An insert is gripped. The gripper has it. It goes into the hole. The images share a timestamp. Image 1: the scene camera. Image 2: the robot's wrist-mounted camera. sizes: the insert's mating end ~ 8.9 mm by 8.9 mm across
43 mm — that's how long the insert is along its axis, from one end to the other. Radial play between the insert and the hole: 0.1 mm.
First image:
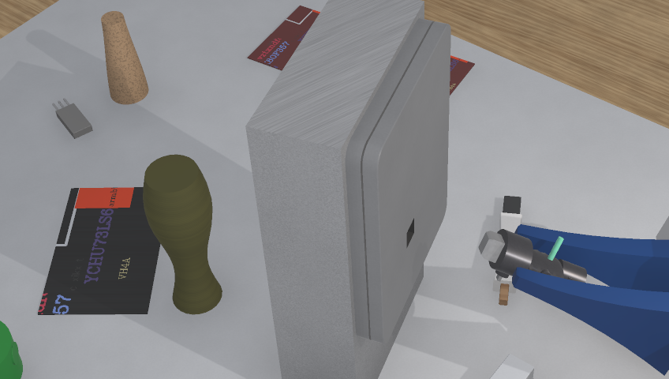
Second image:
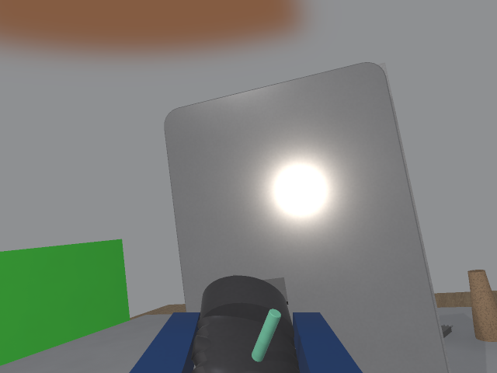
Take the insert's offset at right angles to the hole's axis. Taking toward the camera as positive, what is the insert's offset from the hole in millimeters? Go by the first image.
6 mm

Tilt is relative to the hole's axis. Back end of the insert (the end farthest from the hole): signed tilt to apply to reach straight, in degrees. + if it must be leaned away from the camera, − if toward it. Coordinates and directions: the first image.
-28°

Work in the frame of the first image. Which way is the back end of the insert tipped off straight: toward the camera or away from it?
The back end is tipped away from the camera.

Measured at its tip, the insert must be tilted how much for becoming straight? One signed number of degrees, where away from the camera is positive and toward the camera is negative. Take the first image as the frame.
+28°

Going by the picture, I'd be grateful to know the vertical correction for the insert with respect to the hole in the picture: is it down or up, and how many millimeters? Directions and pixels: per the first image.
Down, 3 mm

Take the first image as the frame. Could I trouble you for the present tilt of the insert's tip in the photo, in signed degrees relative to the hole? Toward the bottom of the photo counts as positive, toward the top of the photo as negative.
-6°
